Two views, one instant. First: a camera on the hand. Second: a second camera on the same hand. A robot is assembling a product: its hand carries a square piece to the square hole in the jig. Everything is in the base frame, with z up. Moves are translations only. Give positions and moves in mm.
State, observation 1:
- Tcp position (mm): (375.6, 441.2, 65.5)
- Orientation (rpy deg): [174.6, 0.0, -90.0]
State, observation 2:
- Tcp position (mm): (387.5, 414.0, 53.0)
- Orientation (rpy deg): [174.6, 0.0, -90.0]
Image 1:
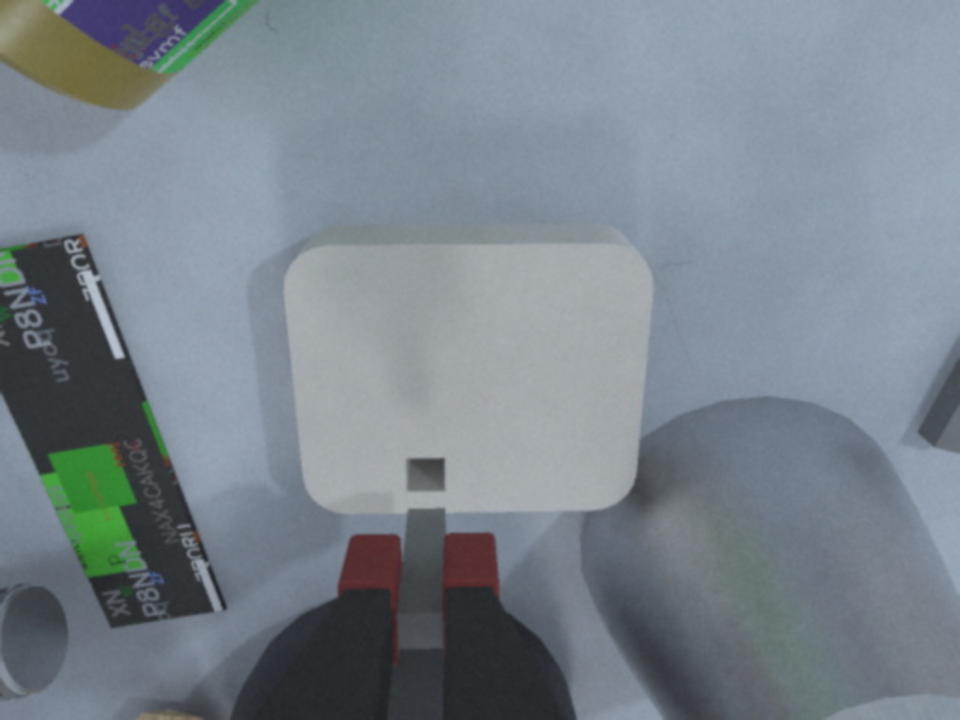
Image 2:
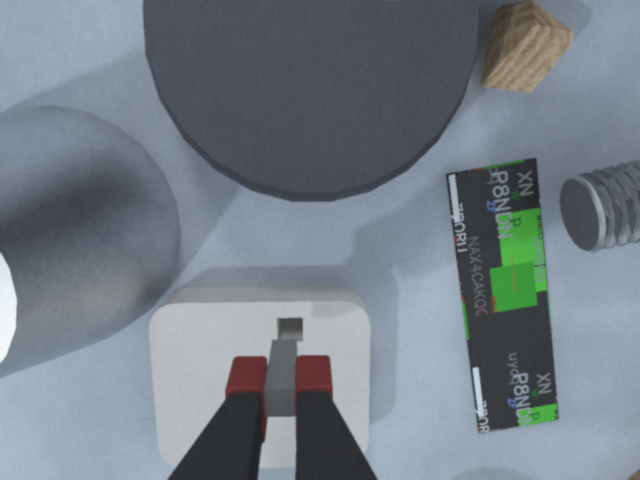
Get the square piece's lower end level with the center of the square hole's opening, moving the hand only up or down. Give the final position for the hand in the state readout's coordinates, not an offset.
(387.5, 414.0, 35.0)
